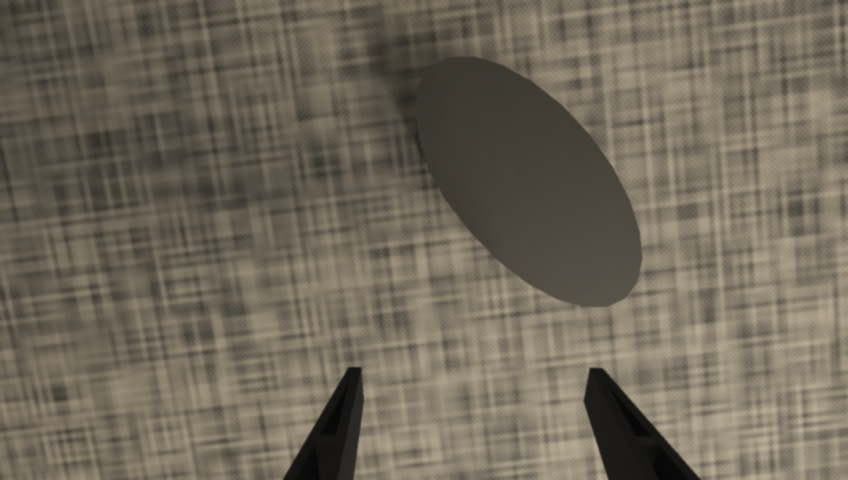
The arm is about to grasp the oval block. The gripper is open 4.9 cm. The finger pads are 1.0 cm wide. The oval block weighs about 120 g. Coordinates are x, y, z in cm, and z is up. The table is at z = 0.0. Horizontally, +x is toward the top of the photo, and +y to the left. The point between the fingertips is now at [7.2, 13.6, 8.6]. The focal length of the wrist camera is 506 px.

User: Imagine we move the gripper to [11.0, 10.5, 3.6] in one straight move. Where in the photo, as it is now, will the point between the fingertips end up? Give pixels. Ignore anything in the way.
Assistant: [561, 200]

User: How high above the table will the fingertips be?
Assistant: 3.6 cm

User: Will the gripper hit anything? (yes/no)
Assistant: yes

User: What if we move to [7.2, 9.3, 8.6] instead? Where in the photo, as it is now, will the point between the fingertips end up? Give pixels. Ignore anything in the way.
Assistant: [669, 385]

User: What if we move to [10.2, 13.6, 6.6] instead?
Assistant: [468, 239]

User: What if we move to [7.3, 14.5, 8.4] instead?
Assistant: [434, 377]
